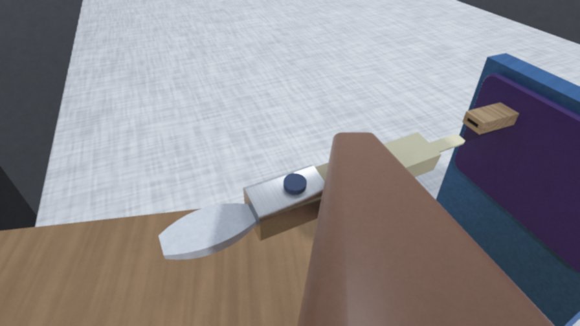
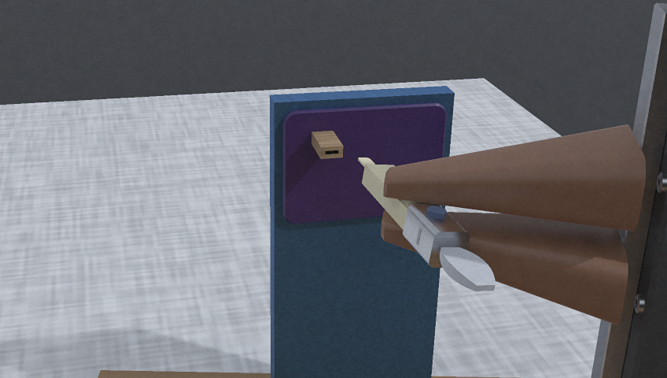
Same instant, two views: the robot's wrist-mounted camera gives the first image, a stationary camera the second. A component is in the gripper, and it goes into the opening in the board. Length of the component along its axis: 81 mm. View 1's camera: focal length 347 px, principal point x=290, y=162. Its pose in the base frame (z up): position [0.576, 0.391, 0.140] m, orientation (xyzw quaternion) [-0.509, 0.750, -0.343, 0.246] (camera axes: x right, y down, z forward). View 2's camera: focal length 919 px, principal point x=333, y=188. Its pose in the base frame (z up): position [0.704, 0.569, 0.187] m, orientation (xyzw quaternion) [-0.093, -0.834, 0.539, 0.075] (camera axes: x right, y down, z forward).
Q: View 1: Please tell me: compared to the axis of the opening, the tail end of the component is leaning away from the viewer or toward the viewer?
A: Toward
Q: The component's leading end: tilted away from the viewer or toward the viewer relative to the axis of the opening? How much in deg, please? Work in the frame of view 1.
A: Away, 3°
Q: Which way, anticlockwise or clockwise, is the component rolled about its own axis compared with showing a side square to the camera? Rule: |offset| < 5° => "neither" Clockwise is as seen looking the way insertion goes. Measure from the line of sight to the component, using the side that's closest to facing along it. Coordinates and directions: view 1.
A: Anticlockwise
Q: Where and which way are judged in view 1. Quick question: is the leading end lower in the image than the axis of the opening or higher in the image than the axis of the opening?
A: Lower
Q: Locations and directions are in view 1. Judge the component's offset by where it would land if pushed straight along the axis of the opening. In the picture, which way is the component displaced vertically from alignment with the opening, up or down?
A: Down
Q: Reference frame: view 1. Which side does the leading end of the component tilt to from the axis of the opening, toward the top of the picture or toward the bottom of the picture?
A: Up
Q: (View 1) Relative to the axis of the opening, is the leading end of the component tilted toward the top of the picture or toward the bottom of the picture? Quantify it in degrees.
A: Up, 3°
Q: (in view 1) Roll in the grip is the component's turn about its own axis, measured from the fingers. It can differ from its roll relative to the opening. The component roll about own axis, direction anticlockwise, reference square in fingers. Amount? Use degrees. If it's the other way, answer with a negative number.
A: -7
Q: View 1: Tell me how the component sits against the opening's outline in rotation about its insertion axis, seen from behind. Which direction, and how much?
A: Clockwise, 8 degrees
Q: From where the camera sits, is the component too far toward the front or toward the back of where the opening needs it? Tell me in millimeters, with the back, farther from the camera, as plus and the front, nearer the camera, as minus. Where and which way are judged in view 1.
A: -6 mm
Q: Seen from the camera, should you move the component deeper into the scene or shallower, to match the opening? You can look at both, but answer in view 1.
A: Deeper
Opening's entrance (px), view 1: x=472, y=122
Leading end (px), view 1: x=461, y=138
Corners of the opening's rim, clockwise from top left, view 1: x=468, y=117, x=478, y=124, x=477, y=127, x=466, y=120
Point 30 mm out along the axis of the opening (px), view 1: x=387, y=145
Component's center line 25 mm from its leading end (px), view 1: x=388, y=164
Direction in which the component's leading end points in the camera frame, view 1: [0.90, -0.29, 0.32]
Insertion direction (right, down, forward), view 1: [0.93, -0.25, 0.26]
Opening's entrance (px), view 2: x=331, y=152
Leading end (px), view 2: x=362, y=158
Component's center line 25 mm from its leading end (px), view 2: x=393, y=190
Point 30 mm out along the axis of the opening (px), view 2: x=356, y=190
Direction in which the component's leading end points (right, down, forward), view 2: [-0.32, -0.39, 0.86]
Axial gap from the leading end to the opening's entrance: 11 mm
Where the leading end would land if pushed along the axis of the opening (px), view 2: x=353, y=144
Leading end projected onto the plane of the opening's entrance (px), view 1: x=492, y=129
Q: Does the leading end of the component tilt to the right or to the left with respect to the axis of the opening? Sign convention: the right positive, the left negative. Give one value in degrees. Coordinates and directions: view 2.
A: -5
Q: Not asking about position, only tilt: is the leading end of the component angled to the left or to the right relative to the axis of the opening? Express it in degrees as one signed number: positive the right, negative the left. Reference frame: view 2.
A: -5
